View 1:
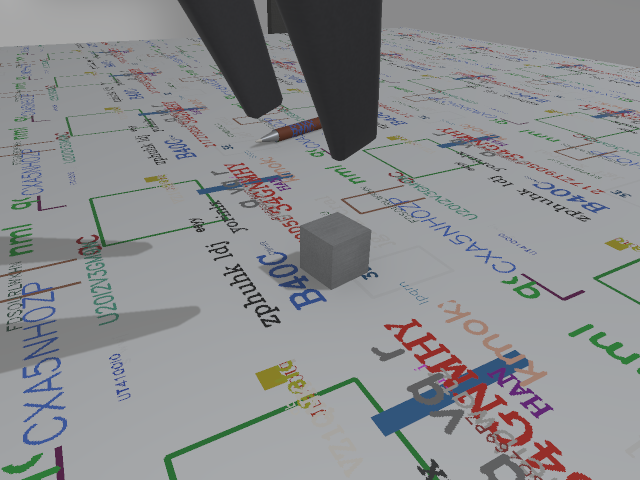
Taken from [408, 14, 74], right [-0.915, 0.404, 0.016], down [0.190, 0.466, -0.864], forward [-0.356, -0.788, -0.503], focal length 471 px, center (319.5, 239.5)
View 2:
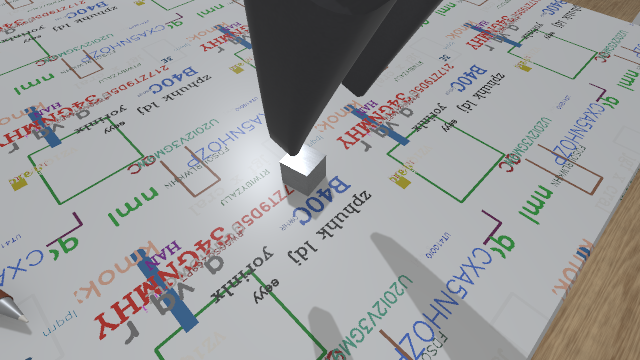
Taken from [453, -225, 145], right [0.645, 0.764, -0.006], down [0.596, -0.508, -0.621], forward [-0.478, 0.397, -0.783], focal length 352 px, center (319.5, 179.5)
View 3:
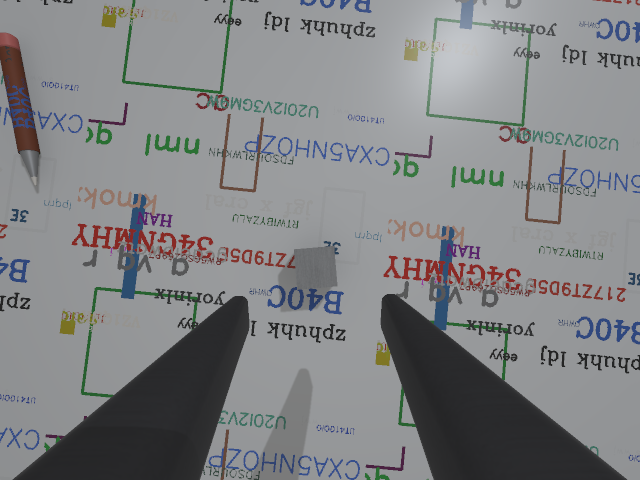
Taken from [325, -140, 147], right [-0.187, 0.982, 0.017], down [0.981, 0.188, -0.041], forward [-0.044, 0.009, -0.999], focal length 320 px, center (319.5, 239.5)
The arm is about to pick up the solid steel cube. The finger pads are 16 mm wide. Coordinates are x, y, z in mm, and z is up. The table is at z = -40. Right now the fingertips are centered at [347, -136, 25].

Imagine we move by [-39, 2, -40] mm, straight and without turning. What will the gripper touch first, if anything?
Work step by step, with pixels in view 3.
Path of the gripper's tip: [315, 312] to [333, 222]
Height above the table: 65 mm to 25 mm
Nothing is in the way.
Answer: Nothing

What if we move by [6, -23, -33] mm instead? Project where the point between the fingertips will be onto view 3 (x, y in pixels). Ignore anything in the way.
[265, 303]

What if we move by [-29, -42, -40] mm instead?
[244, 225]

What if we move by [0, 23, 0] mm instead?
[374, 323]

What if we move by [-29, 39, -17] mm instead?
[415, 254]

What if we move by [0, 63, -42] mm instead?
[435, 319]
